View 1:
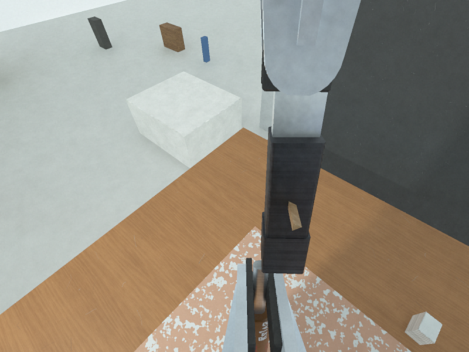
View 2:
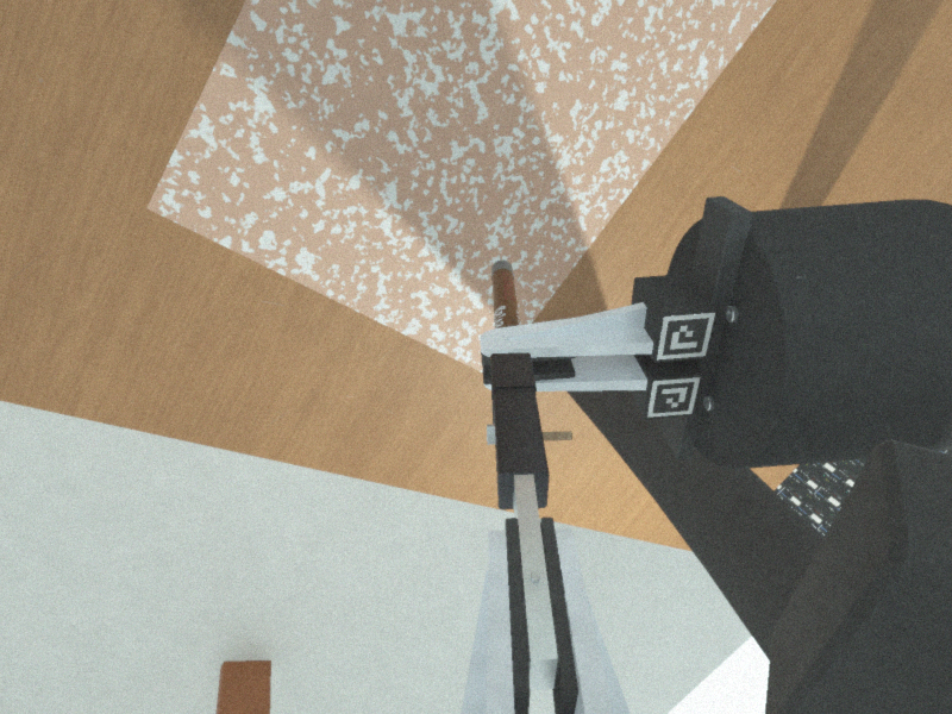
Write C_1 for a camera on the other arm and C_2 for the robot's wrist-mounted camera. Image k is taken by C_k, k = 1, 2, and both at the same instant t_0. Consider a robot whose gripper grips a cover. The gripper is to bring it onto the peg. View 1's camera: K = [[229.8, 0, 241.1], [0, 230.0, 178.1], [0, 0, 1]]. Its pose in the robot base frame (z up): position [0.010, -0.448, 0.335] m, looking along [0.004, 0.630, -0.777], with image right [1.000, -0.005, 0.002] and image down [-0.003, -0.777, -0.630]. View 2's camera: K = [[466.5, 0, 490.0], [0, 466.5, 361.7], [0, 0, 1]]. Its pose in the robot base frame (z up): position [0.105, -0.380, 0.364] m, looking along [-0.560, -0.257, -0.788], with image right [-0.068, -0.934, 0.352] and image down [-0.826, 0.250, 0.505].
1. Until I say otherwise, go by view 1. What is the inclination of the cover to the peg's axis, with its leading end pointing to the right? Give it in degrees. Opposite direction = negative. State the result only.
1

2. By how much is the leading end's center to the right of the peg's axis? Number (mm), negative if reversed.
6.4

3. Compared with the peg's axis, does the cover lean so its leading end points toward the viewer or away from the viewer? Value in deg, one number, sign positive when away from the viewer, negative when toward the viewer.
1

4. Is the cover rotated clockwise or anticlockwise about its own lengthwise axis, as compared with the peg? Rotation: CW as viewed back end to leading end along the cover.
Clockwise

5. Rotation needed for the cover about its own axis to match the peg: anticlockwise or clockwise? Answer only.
Anticlockwise

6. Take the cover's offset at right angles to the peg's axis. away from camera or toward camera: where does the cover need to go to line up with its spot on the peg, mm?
toward camera, 1.8 mm

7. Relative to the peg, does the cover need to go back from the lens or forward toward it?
Forward toward the lens, 1.8 mm.
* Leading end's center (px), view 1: (280, 259)
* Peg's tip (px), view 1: (261, 264)
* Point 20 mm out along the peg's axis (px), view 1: (264, 220)
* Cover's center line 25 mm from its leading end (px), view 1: (287, 200)
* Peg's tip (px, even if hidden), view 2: (512, 384)
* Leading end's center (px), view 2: (510, 371)
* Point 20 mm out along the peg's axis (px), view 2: (516, 428)
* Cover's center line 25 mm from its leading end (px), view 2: (516, 429)
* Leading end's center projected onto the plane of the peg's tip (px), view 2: (510, 367)
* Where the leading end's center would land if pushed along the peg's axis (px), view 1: (280, 263)
